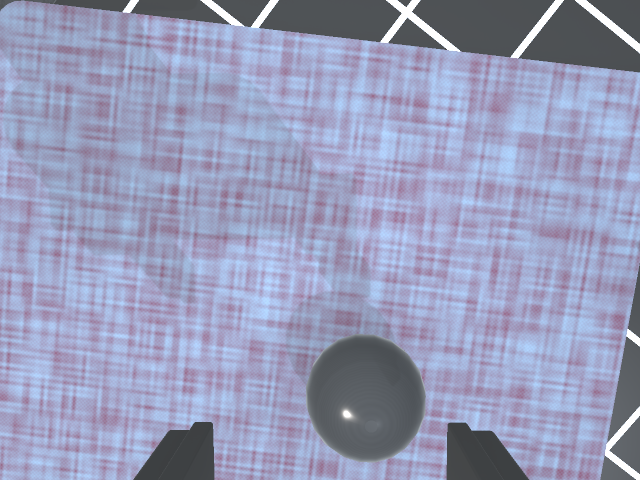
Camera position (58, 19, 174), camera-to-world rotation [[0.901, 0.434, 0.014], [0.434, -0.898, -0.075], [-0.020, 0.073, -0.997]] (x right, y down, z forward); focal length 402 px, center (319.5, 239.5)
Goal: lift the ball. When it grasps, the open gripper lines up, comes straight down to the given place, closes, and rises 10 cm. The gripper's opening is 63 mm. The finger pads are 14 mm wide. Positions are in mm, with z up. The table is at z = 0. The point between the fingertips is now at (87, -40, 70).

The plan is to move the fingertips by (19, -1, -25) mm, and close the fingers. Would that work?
No

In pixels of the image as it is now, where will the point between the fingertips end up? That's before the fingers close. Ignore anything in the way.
(380, 432)

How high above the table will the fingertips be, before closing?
45 mm

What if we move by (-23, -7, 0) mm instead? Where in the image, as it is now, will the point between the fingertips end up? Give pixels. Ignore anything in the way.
(244, 436)

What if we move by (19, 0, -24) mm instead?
(381, 432)

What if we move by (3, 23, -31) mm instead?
(366, 343)
